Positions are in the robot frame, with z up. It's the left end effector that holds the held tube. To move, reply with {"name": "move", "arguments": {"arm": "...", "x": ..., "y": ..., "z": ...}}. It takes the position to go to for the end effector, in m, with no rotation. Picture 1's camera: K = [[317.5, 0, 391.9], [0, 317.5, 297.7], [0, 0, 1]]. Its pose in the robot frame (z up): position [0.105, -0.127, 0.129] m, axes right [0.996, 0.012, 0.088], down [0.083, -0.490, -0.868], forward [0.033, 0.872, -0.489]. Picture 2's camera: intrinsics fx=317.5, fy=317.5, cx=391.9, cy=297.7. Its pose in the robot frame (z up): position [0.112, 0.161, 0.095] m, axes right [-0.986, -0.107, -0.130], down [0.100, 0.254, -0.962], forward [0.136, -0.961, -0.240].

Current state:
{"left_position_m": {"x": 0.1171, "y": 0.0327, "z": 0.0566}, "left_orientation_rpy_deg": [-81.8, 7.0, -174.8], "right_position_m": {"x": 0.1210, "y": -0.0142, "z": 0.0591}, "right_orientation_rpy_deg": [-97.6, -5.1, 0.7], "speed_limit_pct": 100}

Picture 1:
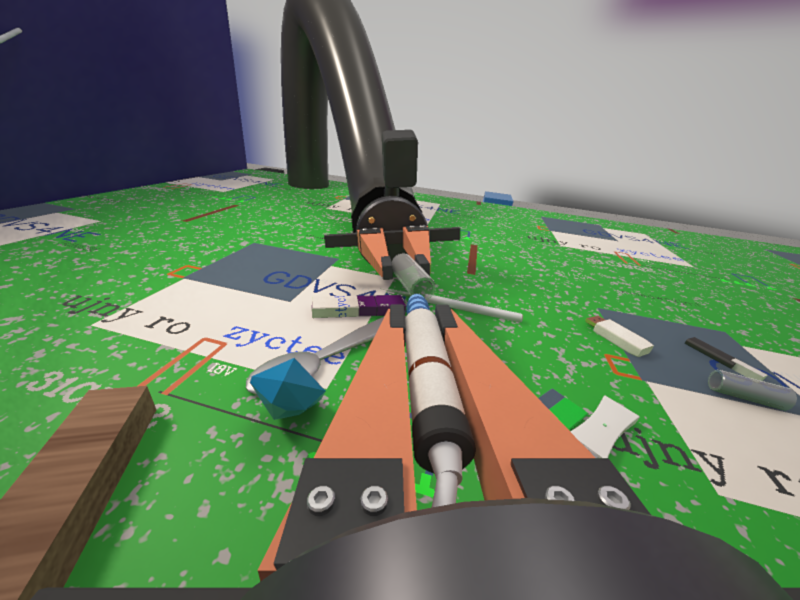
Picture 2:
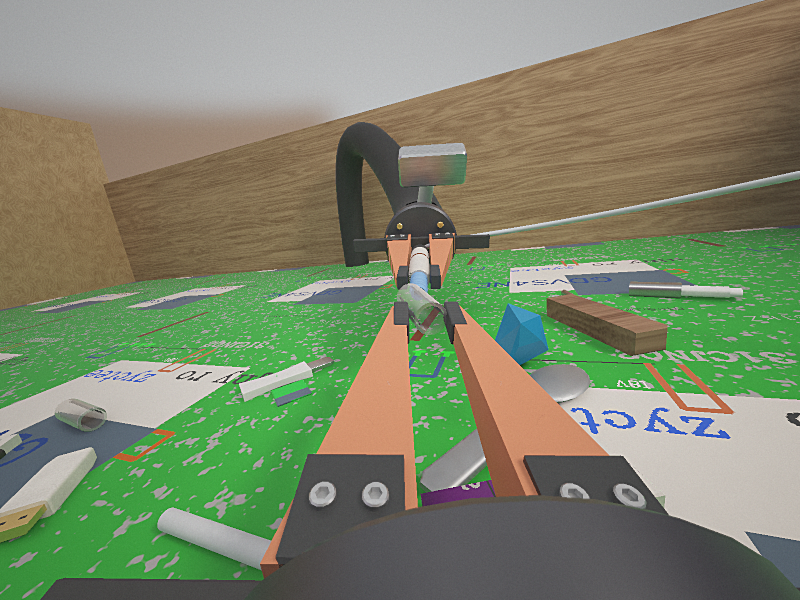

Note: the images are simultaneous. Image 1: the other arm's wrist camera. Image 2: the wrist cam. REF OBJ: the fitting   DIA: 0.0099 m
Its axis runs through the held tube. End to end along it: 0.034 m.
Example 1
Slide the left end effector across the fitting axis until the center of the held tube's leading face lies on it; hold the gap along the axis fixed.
{"name": "move", "arguments": {"arm": "left", "x": 0.1134, "y": 0.0323, "z": 0.0539}}
